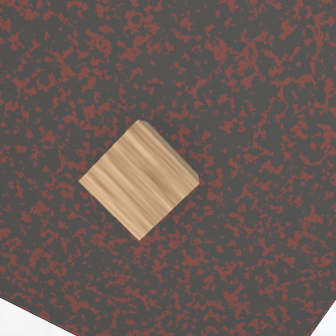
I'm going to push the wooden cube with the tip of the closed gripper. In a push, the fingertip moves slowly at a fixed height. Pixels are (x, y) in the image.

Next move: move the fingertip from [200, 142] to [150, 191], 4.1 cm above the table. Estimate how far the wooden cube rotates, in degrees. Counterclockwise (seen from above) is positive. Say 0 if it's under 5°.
-26
